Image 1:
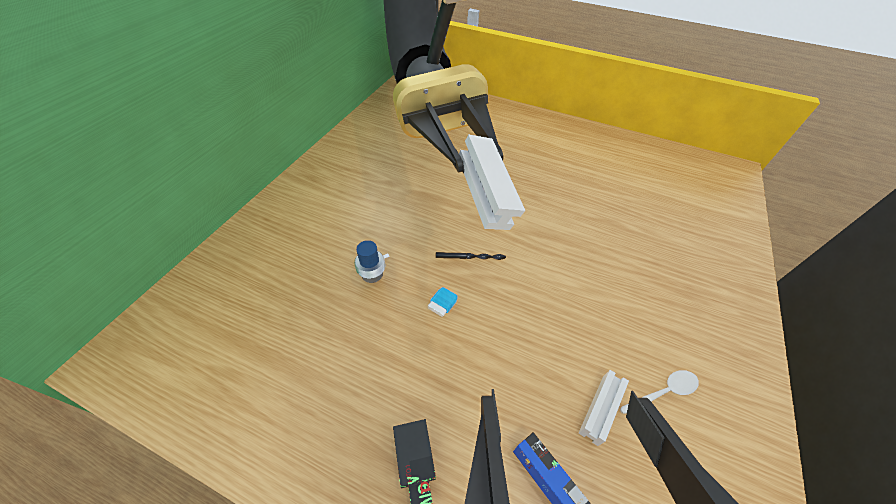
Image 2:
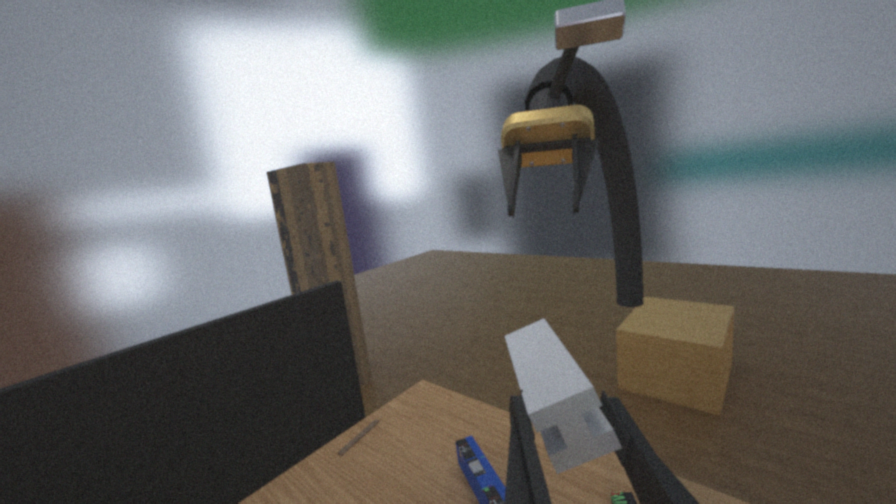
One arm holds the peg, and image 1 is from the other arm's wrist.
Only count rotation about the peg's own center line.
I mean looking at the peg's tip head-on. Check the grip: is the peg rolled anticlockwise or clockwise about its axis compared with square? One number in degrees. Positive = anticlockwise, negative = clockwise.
-26
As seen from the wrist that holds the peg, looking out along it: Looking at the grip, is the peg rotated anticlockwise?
Yes
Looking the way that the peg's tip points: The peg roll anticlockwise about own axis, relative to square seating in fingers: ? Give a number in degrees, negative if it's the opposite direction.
26
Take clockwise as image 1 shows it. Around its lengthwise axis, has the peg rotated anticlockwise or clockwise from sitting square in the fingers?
Clockwise
